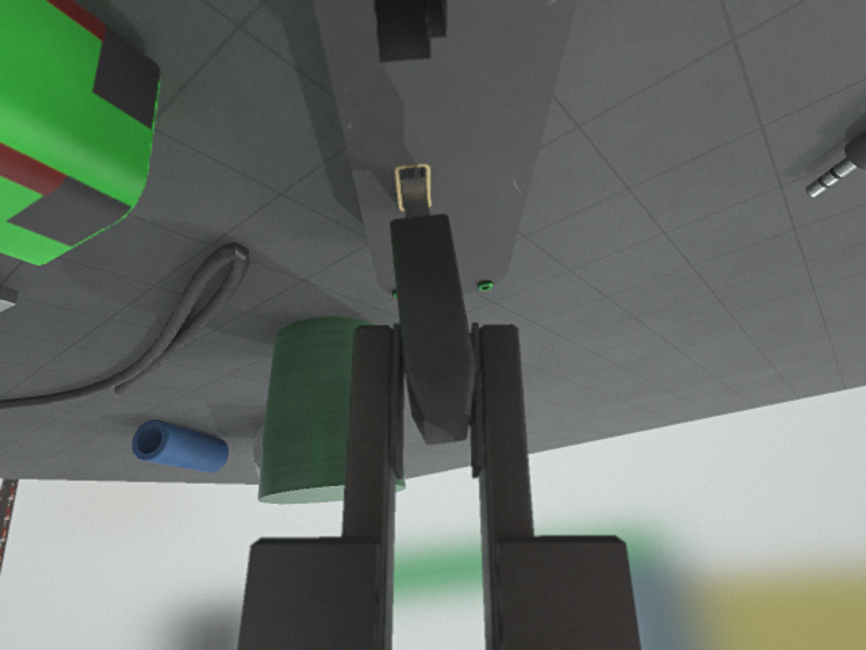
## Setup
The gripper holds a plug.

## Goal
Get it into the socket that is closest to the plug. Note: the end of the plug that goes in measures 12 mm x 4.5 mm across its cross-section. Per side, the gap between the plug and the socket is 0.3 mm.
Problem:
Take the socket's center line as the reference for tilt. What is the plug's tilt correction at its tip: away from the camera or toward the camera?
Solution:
The tip needs 8° toward the camera.
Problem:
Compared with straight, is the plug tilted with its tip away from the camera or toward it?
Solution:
It's tilted with its tip away from the camera.
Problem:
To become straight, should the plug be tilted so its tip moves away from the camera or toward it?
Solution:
It should be tilted so its tip moves toward the camera.
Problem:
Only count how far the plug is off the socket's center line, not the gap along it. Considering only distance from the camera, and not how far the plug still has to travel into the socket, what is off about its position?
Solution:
It is too far from the camera
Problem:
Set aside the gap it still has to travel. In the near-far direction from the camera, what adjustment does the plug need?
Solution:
Move it nearer the camera.
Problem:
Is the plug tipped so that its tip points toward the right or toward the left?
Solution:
Its tip points toward the left.
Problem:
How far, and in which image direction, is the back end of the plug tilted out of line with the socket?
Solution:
2° to the right
